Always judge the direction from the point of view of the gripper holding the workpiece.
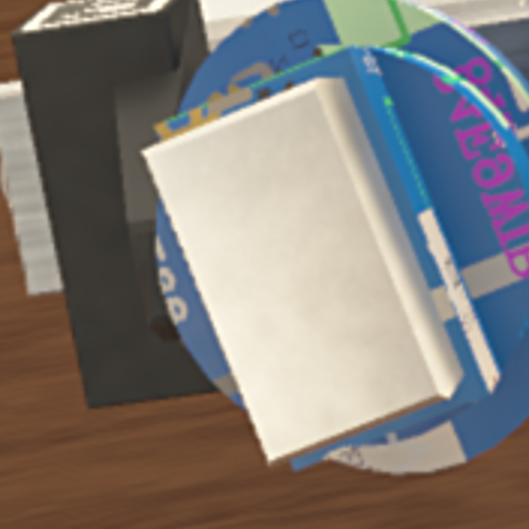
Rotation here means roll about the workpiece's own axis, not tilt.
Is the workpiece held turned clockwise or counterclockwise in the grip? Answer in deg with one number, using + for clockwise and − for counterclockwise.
14
